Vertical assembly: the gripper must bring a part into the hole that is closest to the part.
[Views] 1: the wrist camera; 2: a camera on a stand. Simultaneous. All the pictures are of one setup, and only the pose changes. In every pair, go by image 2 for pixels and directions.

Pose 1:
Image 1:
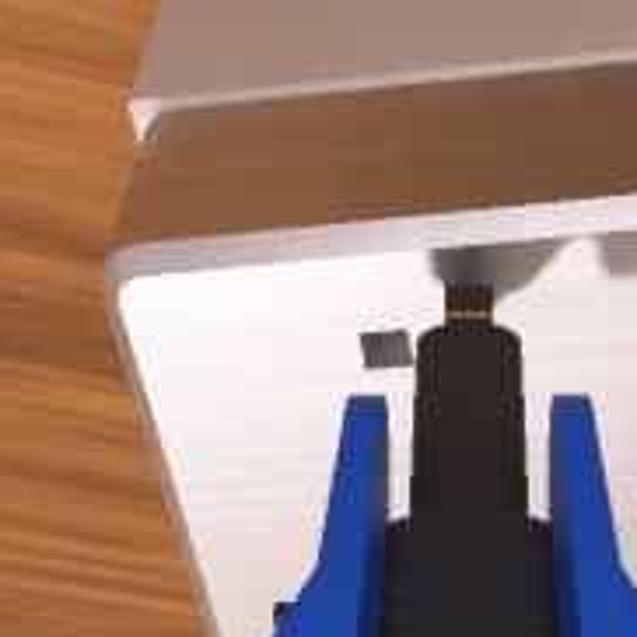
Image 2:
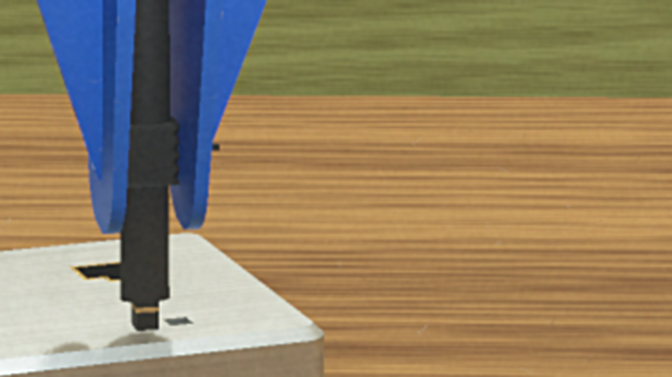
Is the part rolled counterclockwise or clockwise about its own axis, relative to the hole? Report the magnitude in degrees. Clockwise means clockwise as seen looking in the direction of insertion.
6.5 degrees clockwise

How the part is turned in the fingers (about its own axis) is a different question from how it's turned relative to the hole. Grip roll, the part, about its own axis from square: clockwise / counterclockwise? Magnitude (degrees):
0.0 degrees

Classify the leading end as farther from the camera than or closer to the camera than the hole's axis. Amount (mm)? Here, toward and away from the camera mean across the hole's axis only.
6.6 mm closer
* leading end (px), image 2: (145, 327)
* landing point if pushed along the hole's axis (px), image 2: (145, 334)

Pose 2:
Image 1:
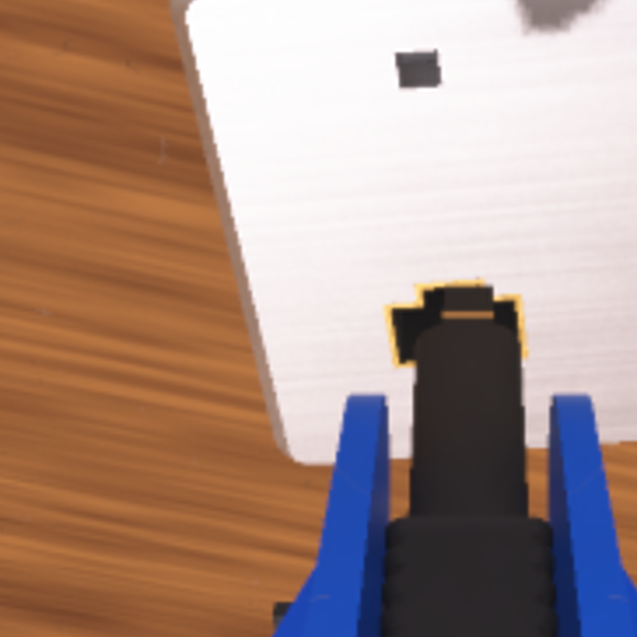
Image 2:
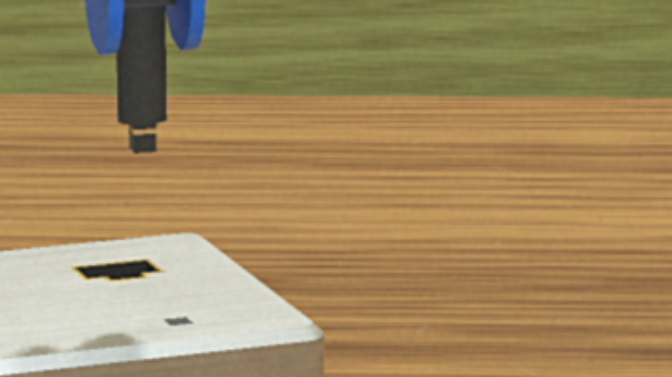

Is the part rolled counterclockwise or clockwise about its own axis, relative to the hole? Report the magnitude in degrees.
6.0 degrees clockwise

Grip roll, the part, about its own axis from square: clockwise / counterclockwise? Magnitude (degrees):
0.0 degrees

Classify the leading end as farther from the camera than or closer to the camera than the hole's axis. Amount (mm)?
2.6 mm farther
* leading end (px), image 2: (142, 150)
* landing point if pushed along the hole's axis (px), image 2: (145, 316)

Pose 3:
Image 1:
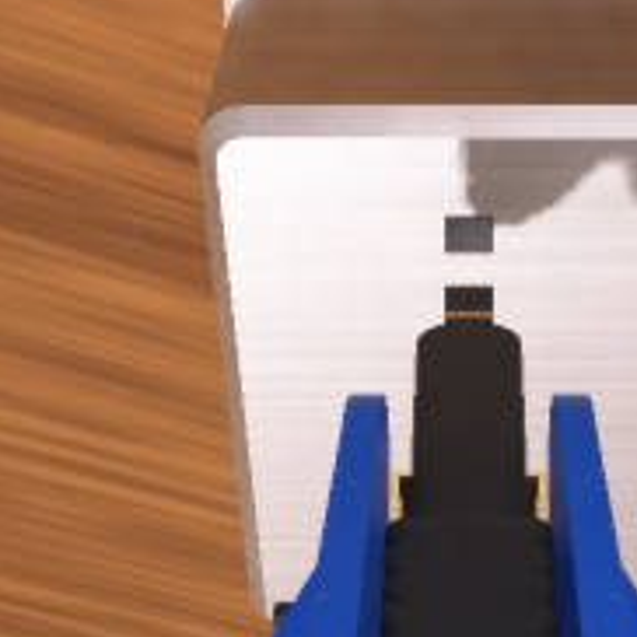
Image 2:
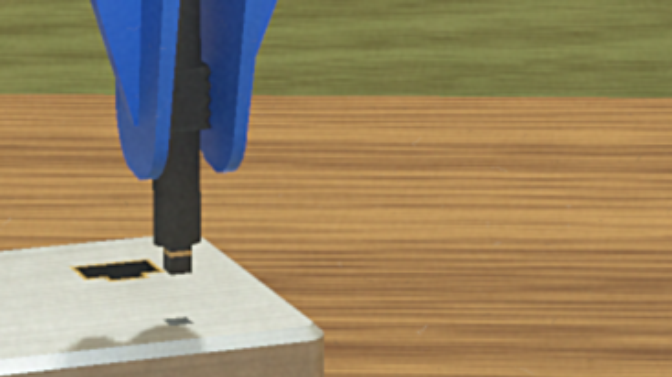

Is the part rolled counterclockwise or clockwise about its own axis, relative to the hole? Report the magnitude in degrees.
0.0 degrees

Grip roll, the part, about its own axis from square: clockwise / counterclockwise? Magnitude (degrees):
0.0 degrees

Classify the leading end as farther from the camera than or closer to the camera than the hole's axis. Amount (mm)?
0.0 mm
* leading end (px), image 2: (177, 271)
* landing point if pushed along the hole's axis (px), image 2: (178, 321)

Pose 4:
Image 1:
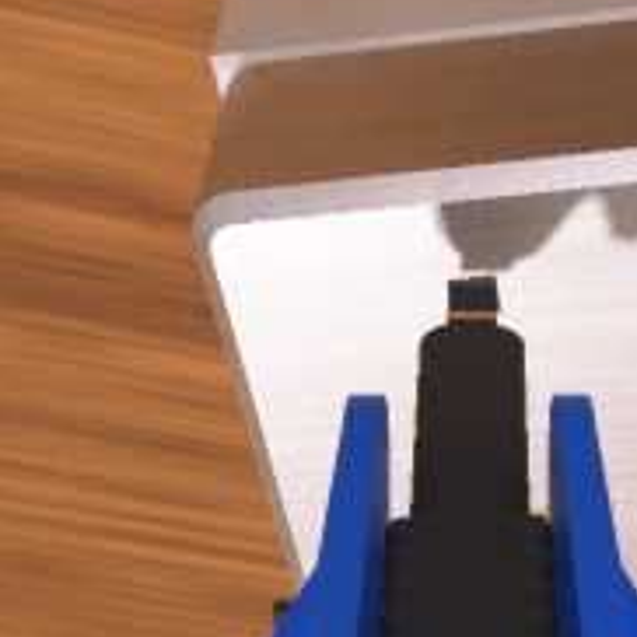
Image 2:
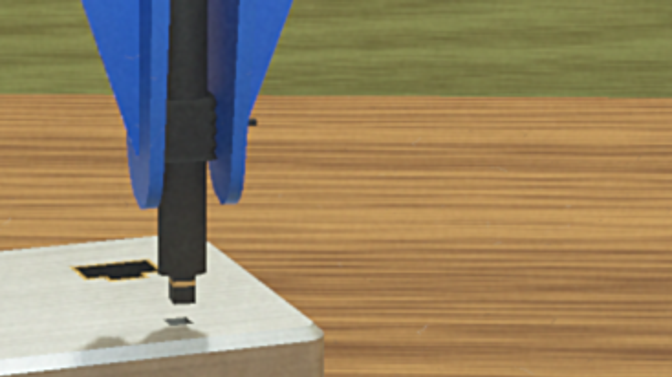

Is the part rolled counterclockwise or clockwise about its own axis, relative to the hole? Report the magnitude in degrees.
7.6 degrees clockwise

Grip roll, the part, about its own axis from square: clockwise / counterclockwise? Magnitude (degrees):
0.0 degrees

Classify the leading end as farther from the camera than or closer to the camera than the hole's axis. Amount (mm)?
2.6 mm closer
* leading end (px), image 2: (182, 301)
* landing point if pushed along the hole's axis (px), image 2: (182, 326)
